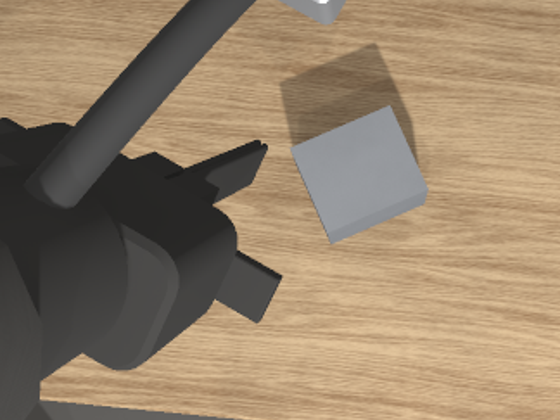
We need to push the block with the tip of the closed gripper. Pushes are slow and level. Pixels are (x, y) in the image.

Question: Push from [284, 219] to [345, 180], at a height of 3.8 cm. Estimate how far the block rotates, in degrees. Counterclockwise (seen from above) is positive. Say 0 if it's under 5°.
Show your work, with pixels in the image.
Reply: In the image, it goes mostly right.
The center of mass is at [359, 177]. Projected to the push's height, it's at [359, 171].
The push's line passes through the center of mass.
Pushing right, through the center of mass, slides it with almost no turn.
Answer: 0
